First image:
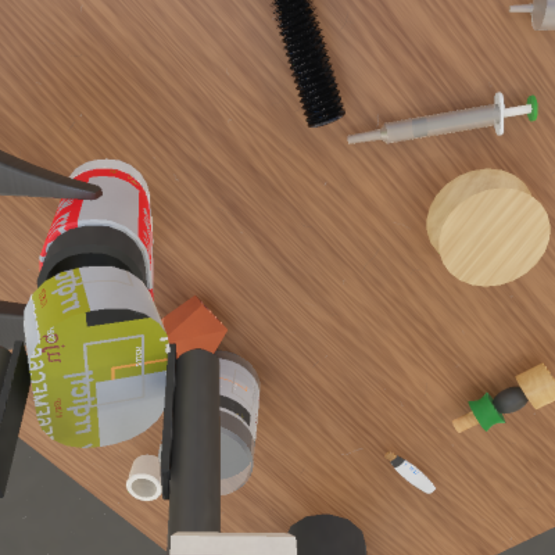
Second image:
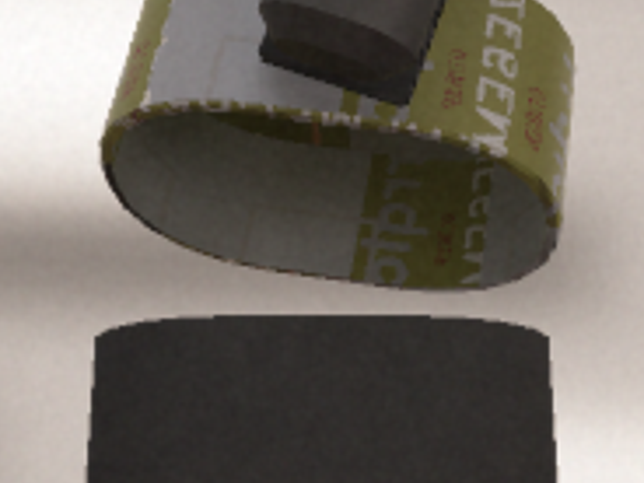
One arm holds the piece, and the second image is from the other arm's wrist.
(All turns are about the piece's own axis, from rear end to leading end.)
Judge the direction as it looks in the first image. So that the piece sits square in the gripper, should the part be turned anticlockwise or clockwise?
anticlockwise

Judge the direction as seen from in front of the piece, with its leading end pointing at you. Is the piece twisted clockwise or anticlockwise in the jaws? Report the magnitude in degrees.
anticlockwise, 2.1°

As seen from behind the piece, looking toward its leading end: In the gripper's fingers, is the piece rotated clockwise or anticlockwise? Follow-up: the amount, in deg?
clockwise, 2.1°

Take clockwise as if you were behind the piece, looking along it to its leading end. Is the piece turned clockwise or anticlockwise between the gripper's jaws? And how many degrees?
clockwise, 2.1°
